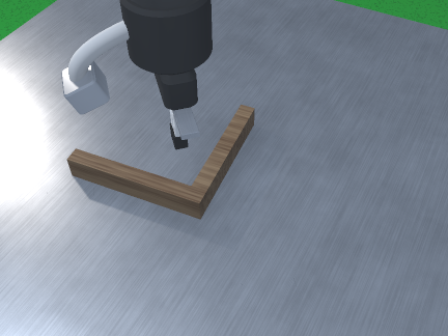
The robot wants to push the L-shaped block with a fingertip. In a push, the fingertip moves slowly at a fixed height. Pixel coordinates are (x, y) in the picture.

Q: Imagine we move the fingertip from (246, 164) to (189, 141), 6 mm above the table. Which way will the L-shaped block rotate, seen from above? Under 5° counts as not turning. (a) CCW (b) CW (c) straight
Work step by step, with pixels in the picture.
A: In the picture, it goes mostly left.
The center of mass is at (178, 168). Projected to the push's height, it's at (179, 173).
The push's line passes above the center of mass.
Pushing left, above the center of mass, turns it counterclockwise.
Answer: a
